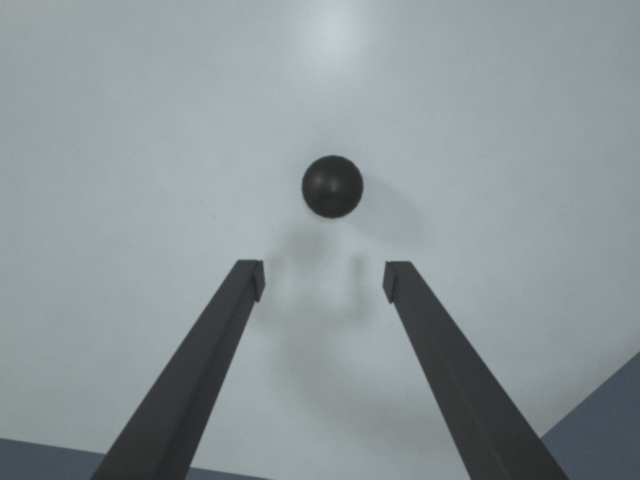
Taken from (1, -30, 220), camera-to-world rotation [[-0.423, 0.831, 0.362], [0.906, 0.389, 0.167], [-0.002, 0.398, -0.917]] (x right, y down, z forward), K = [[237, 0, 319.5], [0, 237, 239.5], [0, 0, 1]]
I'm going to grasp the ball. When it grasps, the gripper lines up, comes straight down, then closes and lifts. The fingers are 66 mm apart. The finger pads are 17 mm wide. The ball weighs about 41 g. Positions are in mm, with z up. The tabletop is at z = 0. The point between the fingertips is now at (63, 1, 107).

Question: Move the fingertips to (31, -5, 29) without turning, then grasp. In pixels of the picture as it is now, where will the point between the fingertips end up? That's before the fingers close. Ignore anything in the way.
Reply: (332, 187)

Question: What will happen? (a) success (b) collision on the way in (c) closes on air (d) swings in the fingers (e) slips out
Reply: a

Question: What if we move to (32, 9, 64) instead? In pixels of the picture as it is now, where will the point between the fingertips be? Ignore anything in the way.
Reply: (352, 208)

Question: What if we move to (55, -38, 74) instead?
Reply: (273, 213)

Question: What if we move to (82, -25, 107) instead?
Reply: (266, 282)

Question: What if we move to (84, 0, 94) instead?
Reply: (307, 286)

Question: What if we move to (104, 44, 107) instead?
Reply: (356, 346)

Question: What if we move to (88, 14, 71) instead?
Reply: (324, 279)

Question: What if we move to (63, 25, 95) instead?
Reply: (359, 276)

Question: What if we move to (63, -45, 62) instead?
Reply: (263, 214)
